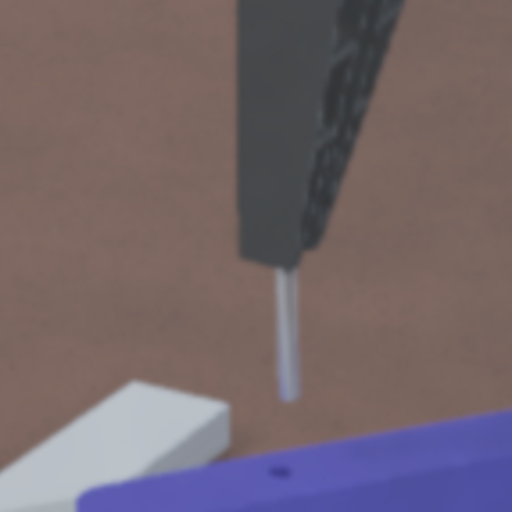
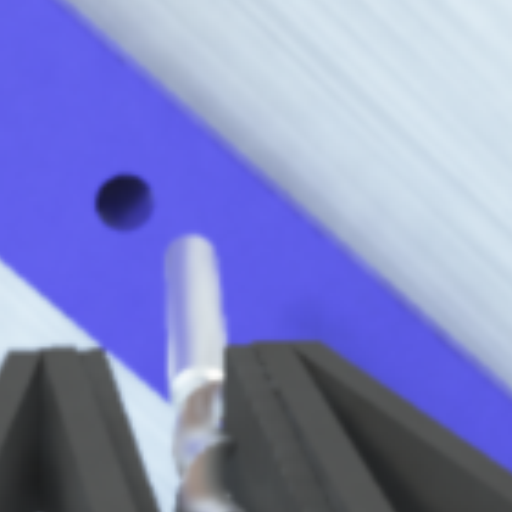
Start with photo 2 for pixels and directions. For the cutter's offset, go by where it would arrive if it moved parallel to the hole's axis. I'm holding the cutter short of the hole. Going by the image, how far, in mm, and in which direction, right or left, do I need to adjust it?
2.0 mm, left
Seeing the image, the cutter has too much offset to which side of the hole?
The right
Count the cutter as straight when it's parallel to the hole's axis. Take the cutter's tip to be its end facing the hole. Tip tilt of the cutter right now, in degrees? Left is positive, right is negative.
-10°
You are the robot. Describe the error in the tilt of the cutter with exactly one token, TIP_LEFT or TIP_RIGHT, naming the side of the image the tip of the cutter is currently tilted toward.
TIP_RIGHT
